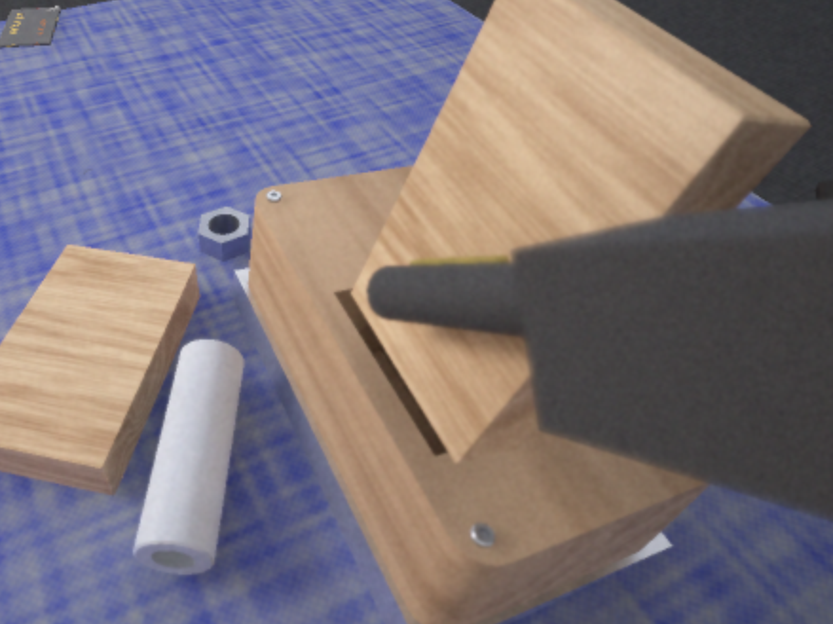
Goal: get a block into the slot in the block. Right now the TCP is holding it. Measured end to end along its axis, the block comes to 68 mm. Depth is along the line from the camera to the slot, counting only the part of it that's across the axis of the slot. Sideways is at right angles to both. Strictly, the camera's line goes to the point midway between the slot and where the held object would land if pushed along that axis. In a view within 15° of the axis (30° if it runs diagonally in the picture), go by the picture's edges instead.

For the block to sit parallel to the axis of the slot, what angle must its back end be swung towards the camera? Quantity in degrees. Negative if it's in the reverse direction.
6
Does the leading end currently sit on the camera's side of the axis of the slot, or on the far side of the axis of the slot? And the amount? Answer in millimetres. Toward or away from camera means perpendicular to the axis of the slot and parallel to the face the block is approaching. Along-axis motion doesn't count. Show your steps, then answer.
Leading end at (426, 366), slot at (417, 355)
Gap along the axis ≈ 8.9 mm
Pushed straight in, it lands at (415, 394)
Its miss has a component of 37.1 px towards the camera
Scale that way ≈ 3.56 px/mm
Offset = 37.1 / 3.56 = 10.4 mm
=> camera's side, 10.4 mm
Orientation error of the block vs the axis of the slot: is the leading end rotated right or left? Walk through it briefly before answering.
Leading end at (426, 366)
50 mm back along its center line: (570, 149)
If it were straight, that would be at (513, 143)
The difference has a component of 57.1 px right
At about 7.26 px/mm, that's 57.1 / 7.26 = 7.9 mm
Its back end leans asin(7.9 / 50) = 9° that way, so its leading end points left
=> left
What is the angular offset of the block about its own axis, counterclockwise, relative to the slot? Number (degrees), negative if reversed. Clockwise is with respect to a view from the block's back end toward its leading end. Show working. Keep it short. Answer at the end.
Across its leading end, its midline runs from (379, 293) to (484, 455)
Matched to the slot, that would run from (380, 293) to (483, 455)
So it's rolled about 1° counterclockwise
=> 1
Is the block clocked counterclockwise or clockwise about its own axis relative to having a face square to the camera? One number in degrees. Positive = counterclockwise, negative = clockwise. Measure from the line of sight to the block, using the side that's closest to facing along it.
-35
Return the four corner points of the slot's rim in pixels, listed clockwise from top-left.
(333, 292), (403, 277), (516, 430), (435, 456)
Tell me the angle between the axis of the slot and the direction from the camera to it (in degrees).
44°
